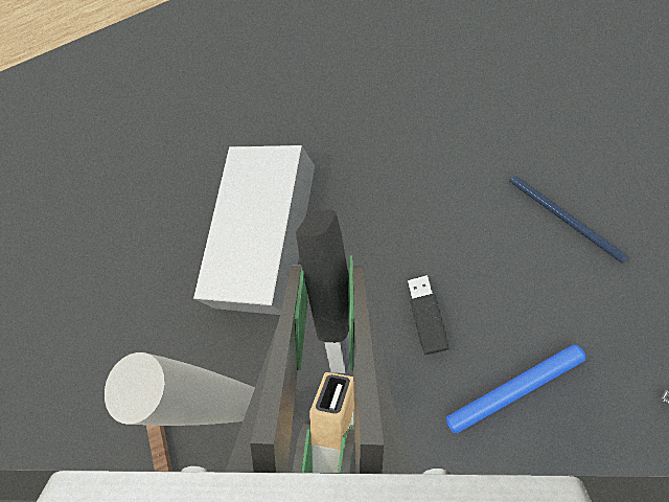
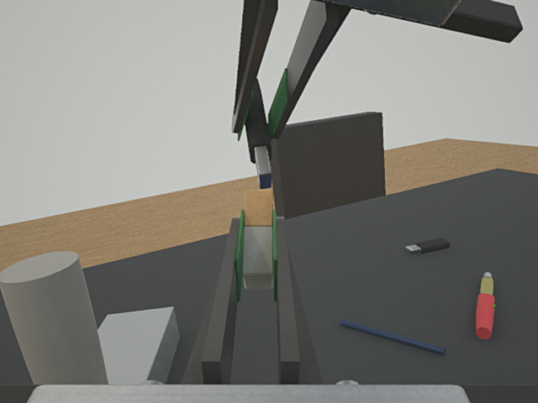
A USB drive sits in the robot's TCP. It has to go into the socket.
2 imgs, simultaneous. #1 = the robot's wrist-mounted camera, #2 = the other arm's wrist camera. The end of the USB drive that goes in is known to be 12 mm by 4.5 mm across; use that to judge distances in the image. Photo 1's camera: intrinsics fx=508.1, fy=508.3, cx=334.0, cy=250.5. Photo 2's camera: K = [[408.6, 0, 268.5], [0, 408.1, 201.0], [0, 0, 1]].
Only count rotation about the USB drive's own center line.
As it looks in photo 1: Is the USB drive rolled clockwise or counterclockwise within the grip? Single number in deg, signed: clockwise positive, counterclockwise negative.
14
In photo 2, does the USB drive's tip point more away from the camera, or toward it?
toward
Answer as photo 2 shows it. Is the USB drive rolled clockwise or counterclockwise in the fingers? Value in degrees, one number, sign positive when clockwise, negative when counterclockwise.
-14
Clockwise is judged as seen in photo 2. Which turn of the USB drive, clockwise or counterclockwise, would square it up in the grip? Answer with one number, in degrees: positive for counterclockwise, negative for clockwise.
-14
